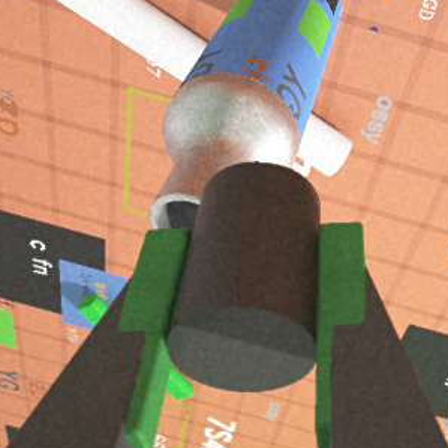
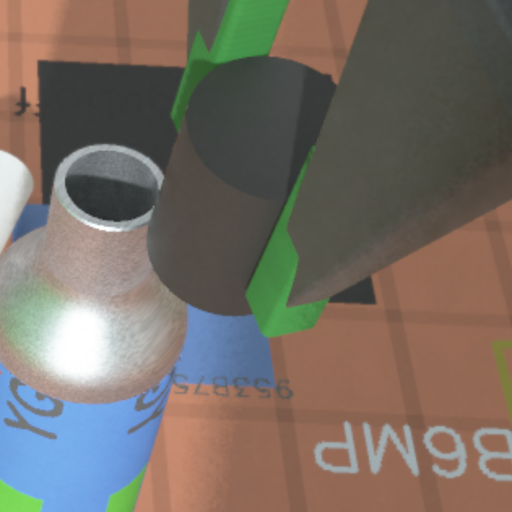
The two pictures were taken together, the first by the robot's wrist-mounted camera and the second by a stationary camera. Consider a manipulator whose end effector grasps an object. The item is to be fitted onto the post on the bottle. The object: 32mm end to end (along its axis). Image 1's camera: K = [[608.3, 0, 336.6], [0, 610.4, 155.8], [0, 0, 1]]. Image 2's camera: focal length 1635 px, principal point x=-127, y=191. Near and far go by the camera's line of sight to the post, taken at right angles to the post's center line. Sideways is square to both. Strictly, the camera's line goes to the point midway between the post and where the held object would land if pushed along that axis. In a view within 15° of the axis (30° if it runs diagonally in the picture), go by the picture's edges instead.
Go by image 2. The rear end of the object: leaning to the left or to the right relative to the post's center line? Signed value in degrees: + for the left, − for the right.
-2
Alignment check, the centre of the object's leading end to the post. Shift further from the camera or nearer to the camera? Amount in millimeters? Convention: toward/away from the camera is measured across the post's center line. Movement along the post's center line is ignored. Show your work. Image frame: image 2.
Image 2: leading end at x=224, y=248, post at x=111, y=185
Image 1: leading end at x=261, y=205, post at x=188, y=226
Let g be the gap along the axis, d the offset away from image 2's camera, and s the offset to the right in image 2
s ≈ 18.4 mm
In image 2 it looks -5.6 mm out along the axis: 0.66 g + 0.75 d - 0.04 s = -5.6
In image 1 it looks 10.8 mm across the axis (right is positive): -1.0 d + 0.06 s = 10.8
Solving: g = 3.6 mm, d = -9.7 mm
Final answer: Further, 9.7 mm
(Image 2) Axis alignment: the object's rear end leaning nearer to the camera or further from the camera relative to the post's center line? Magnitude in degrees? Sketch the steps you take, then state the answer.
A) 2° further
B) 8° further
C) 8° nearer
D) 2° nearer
Leading end at x=224, y=248
30 mm back along its center line: x=270, y=135
If it were straight, that would be at x=267, y=108
The difference has a component of 23.5 px nearer to the camera
At about 5.37 px/mm, that's 23.5 / 5.37 = 4.4 mm
Its rear end leans asin(4.4 / 30) = 8° that way, so its leading end points further from the camera
Final answer: C
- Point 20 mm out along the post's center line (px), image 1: x=153, y=301
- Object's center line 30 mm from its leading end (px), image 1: x=244, y=341
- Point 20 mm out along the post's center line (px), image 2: x=131, y=95
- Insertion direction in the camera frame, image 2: [-0.03, 0.65, 0.76]
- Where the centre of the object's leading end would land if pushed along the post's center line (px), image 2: x=219, y=262
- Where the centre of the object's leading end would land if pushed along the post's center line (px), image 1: x=265, y=193
